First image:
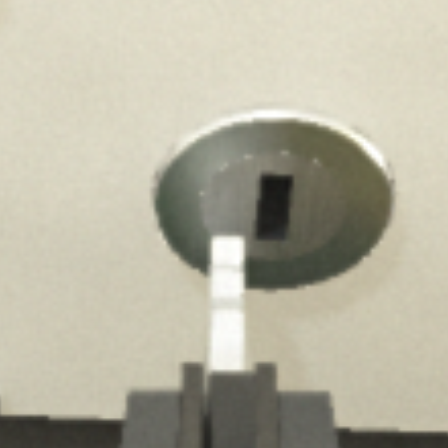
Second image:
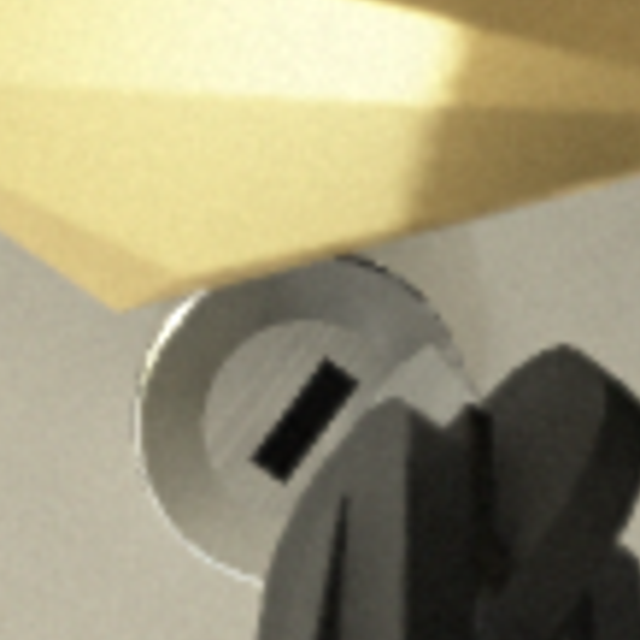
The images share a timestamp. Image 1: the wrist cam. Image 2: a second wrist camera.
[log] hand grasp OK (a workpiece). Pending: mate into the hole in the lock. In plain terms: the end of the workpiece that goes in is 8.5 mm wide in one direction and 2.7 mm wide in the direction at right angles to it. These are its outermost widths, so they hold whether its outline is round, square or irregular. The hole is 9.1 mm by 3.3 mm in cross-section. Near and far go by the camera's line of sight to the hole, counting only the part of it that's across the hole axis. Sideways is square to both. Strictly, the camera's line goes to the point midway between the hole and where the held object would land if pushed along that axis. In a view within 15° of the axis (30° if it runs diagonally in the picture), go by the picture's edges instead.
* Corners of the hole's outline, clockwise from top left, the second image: [324, 356], [361, 382], [284, 485], [248, 459]
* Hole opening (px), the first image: [273, 207]
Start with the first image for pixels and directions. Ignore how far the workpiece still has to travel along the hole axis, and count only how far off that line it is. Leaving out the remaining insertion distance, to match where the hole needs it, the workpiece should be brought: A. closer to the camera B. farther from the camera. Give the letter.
A
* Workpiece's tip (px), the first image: [225, 247]
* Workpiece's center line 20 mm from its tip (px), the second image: [455, 471]
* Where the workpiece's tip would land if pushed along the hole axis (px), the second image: [400, 392]
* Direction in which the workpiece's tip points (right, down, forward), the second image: [-0.17, -0.07, 0.98]
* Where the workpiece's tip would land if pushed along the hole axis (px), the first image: [225, 246]
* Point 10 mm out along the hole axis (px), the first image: [276, 281]
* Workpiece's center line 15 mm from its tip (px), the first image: [225, 360]
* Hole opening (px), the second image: [304, 421]
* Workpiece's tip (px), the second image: [401, 393]
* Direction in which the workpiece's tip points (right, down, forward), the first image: [0.02, -0.62, 0.79]
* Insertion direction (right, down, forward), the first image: [0.02, -0.62, 0.79]
